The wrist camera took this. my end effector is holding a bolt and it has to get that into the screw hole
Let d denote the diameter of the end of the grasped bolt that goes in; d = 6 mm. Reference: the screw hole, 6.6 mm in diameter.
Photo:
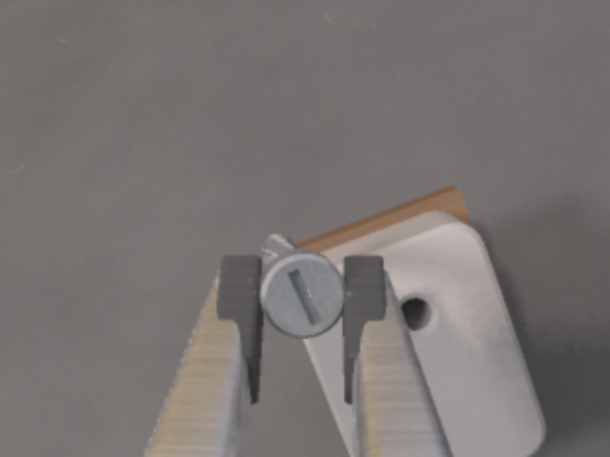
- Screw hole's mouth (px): (415, 315)
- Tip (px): (277, 249)
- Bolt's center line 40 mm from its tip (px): (303, 295)
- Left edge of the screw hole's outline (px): (398, 315)
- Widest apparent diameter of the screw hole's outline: 34 px
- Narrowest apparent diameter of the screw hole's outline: 33 px
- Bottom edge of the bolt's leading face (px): (277, 265)
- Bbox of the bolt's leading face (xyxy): [261, 233, 293, 265]
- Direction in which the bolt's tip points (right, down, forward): [-0.13, -0.03, 0.99]
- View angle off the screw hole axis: 14 degrees
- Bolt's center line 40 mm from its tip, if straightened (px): (262, 291)
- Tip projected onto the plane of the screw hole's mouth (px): (279, 243)
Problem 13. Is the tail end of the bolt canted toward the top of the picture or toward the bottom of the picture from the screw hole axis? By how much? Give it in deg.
Down, 1 degree
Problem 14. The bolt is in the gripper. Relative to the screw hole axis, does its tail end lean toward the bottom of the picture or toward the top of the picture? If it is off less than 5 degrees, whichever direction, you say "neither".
neither
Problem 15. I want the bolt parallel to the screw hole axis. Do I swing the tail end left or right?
Left
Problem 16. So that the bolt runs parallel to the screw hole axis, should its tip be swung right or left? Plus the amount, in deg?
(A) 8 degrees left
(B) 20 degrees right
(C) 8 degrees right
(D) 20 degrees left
C
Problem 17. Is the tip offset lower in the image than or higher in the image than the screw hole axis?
Higher
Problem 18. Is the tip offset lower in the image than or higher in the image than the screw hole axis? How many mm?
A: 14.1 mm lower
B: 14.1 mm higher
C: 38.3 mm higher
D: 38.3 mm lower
B
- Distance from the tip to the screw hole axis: 29.6 mm
